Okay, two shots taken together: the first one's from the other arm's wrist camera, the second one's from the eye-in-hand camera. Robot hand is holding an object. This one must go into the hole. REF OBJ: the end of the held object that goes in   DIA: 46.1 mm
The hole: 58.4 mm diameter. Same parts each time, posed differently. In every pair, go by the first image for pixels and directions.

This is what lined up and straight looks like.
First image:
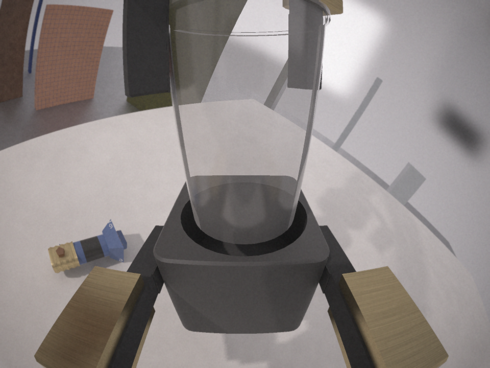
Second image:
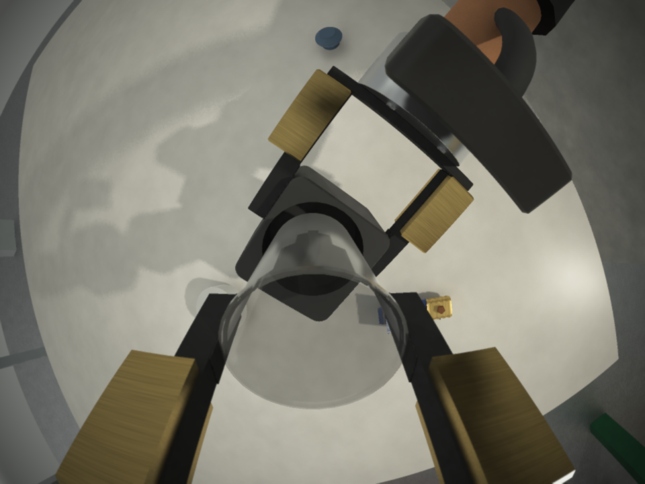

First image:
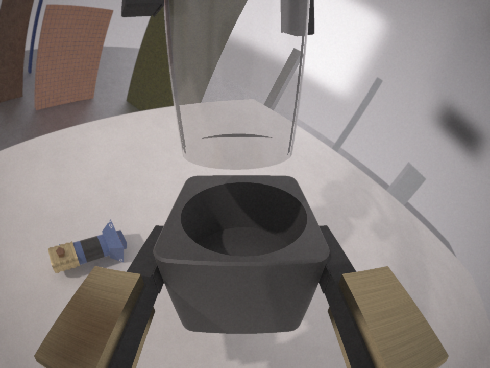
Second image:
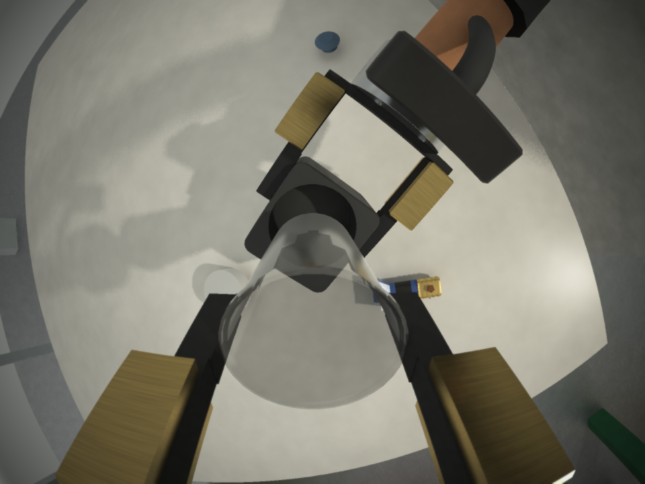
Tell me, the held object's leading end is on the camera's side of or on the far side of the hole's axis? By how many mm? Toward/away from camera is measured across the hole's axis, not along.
4.0 mm to the far side
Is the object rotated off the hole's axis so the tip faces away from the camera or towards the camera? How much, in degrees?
0°
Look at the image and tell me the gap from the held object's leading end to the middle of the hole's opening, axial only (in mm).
28.5

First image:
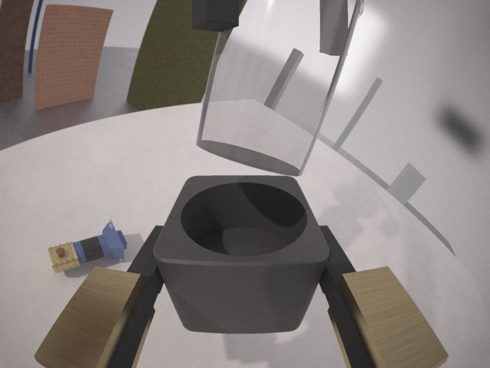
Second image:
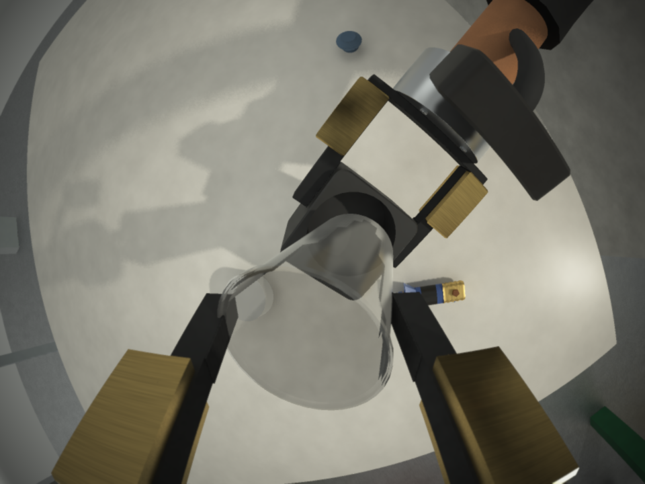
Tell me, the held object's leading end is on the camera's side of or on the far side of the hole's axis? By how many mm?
2.5 mm to the far side
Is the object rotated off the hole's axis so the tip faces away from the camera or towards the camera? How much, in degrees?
12° towards
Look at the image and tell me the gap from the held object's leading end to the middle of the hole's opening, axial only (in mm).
25.3

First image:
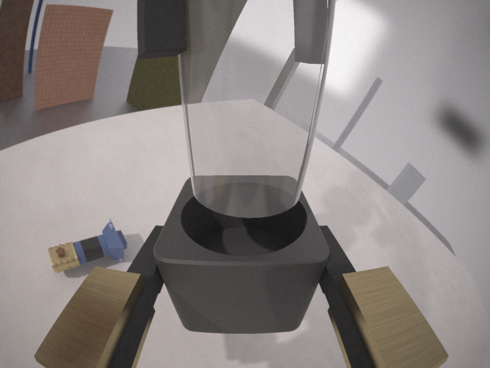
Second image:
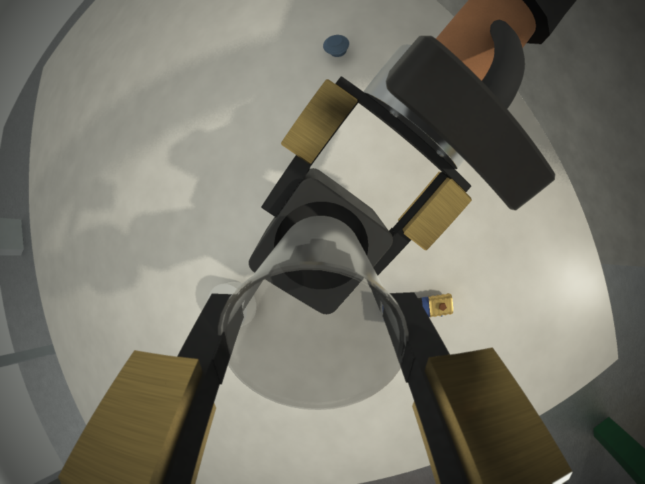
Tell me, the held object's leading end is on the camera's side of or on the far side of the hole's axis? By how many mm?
0.4 mm to the camera's side
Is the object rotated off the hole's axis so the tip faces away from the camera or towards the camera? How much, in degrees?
0°
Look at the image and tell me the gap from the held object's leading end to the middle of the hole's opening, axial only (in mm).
12.7
